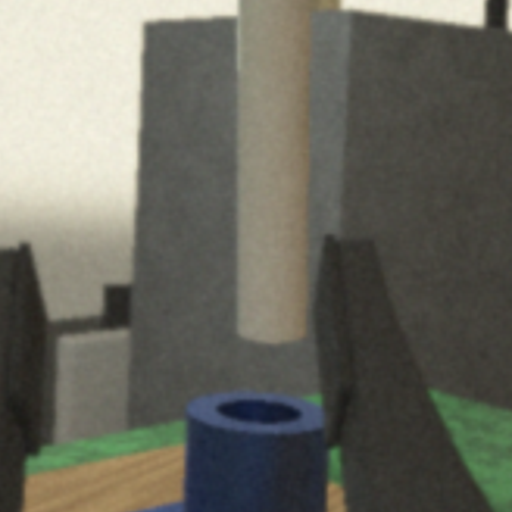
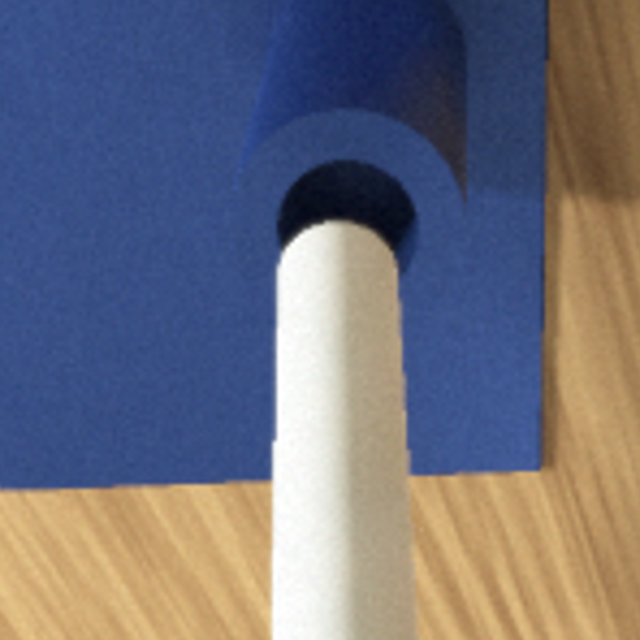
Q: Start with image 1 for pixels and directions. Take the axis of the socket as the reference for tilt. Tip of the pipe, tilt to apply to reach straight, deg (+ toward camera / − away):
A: 7°

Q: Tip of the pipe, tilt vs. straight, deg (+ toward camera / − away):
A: -7°

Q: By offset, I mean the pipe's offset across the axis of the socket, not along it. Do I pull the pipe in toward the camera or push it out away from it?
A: Pull it in toward the camera, 1.6 mm.

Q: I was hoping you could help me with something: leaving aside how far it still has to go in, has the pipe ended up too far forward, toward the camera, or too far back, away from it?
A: back

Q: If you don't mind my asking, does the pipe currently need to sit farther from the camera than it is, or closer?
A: closer

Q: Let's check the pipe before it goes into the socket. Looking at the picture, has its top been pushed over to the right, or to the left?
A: Left

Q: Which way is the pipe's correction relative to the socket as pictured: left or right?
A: Left

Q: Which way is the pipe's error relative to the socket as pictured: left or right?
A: Right
